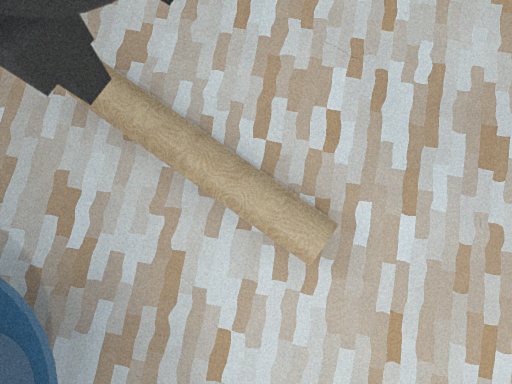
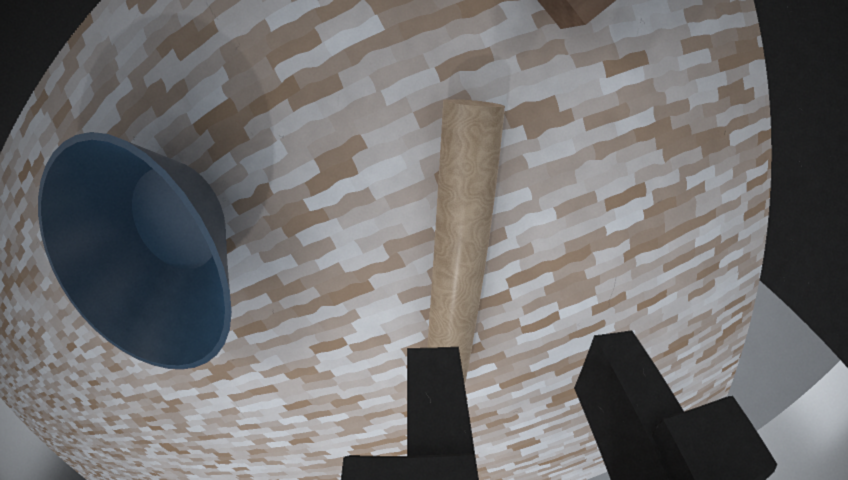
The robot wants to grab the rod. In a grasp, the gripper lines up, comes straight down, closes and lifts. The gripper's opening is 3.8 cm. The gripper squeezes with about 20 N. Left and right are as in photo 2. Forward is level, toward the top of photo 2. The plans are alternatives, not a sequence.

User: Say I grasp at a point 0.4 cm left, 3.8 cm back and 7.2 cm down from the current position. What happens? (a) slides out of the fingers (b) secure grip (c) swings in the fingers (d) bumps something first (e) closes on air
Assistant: e

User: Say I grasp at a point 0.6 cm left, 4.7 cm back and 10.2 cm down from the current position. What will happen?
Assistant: It's held firmly, and lifts cleanly.

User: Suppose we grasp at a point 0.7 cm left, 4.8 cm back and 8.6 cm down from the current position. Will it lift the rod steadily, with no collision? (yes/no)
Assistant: no

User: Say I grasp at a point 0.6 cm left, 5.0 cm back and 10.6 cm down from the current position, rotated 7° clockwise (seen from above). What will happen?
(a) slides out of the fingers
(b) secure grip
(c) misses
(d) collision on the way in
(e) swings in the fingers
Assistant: b

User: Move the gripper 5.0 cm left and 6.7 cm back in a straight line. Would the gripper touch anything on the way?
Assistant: No

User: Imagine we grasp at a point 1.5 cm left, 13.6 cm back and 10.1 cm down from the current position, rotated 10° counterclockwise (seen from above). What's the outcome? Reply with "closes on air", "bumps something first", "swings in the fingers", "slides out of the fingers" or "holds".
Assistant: closes on air

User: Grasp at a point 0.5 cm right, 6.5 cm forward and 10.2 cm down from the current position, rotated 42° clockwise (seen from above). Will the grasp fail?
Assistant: Yes.

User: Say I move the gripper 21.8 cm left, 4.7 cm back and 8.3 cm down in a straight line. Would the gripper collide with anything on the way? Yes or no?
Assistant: Yes

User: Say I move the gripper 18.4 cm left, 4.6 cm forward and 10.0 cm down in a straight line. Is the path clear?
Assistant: No.

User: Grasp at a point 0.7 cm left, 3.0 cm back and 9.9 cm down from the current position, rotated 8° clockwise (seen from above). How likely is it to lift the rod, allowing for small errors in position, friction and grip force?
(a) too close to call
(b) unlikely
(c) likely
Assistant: a

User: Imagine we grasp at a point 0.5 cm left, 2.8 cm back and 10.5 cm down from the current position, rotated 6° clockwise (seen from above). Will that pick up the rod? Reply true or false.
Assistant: true

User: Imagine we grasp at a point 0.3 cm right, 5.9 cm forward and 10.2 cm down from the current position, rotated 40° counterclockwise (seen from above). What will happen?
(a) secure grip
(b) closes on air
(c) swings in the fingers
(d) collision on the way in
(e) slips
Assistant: d
